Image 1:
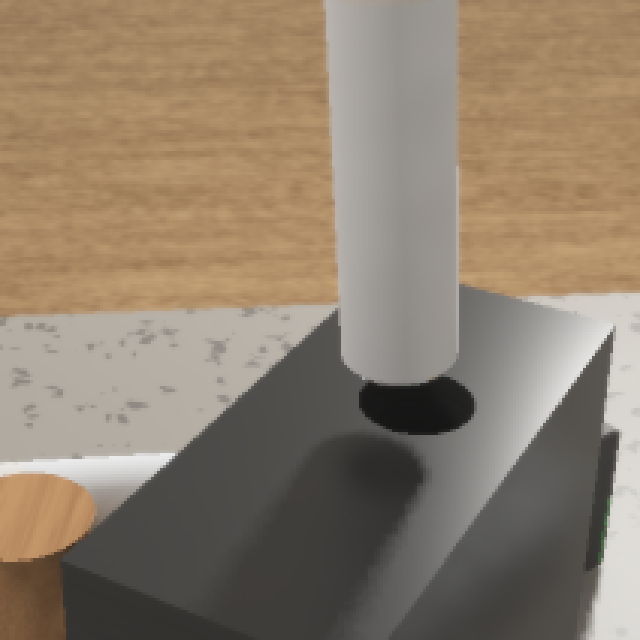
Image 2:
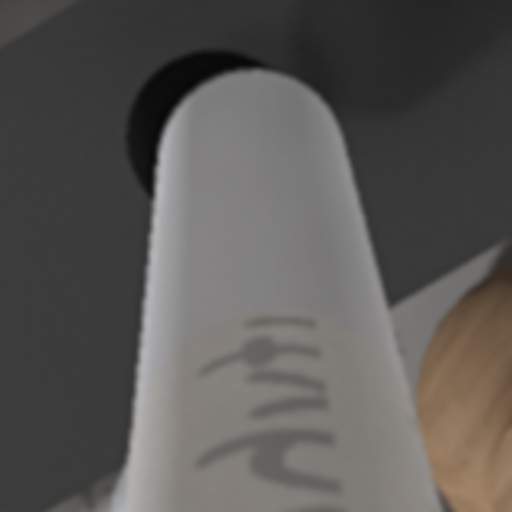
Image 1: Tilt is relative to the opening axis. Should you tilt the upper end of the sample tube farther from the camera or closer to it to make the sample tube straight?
farther

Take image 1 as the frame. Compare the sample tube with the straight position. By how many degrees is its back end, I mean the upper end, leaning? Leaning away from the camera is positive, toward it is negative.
-2°

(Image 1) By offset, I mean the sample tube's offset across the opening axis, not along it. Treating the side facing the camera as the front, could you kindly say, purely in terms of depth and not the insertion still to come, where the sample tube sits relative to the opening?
In front of it

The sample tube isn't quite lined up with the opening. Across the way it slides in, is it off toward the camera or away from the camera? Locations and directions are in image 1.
toward

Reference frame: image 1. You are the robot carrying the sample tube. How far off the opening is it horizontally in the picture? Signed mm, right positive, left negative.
-2.9 mm

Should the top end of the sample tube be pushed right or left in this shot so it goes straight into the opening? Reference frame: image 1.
Right.
